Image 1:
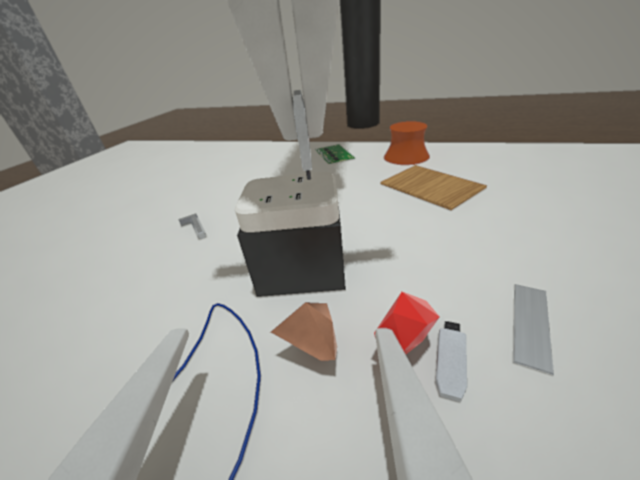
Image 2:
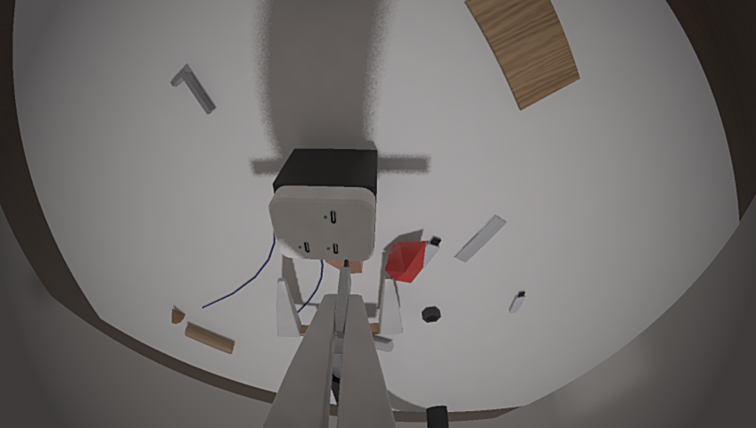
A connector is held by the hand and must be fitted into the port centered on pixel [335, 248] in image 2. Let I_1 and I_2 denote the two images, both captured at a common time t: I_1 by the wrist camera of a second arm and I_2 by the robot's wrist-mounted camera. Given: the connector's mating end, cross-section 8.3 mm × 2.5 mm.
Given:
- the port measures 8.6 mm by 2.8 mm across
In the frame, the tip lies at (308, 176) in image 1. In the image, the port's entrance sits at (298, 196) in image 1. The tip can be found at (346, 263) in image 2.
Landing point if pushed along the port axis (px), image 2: (348, 249)
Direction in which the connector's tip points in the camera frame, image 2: [0.00, -0.66, 0.75]
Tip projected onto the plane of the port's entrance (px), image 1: (311, 195)
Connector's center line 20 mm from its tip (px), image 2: (344, 294)
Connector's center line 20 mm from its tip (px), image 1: (303, 140)
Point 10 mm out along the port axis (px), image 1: (295, 180)
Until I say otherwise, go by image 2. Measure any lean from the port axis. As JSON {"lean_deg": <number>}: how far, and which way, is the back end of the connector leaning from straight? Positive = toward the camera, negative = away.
{"lean_deg": -5}
